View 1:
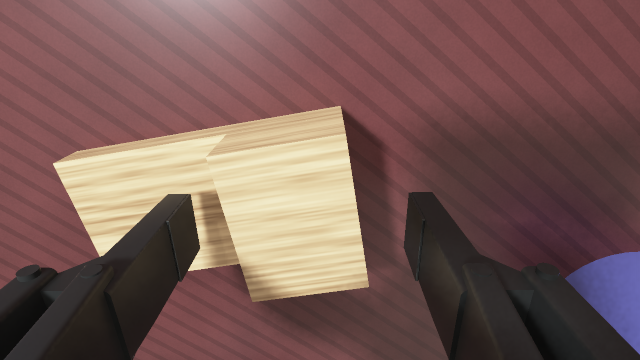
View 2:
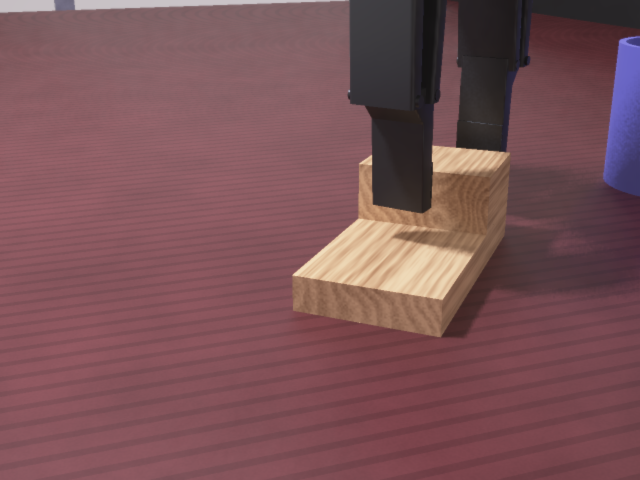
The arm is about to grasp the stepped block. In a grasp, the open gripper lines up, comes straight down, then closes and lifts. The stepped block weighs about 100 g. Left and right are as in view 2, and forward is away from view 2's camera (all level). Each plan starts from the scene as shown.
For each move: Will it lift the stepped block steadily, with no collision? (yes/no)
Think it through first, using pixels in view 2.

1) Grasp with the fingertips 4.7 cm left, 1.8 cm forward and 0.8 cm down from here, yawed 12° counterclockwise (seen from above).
Open fingertips: (313, 211) and (364, 166)
Their height above the table: 2.2 cm
Way in: clear.
Between the pads: nothing. They close 0.4 cm to the side of it.
Answer: no

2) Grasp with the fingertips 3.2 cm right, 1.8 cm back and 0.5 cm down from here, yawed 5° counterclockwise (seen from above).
Open fingertips: (498, 229) and (542, 180)
Their height above the table: 2.5 cm
Way in: clear.
The fingers overlap it by 1.6 cm from their tips.
They only catch its edge, so the first finger pushes it aside.
Answer: no

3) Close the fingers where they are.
Open fingertips: (406, 203) and (477, 161)
Their height above the table: 3.0 cm
Way in: clear.
The fingers overlap it by 1.1 cm from their tips.
Width at the pads: 4.7 cm
Once gripped, the pads press on it about 10° from head-on.
Weight: about 100 g
Center of mass: (421, 224), 2.2 cm horizontally from the middle of where it's gripped
The pads can hold that.
Answer: yes

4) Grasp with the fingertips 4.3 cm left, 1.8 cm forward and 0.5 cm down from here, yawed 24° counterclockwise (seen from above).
Open fingertips: (337, 206) and (357, 160)
Their height above the table: 2.5 cm
Way in: clear.
The fingers overlap it by 1.6 cm from their tips.
They meet a corner or a slope.
That's too steep for friction to hold.
Answer: no

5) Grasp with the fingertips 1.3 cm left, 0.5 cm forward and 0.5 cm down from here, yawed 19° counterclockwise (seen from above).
Open fingertips: (402, 213) and (423, 165)
Their height above the table: 2.6 cm
Way in: clear.
The fingers overlap it by 1.5 cm from their tips.
Width at the pads: 4.8 cm
Once gripped, the pads press on it about 10° from head-on.
Weight: about 100 g
Center of mass: (421, 224), 2.5 cm horizontally from the middle of where it's gripped
The pads can hold that.
Answer: yes
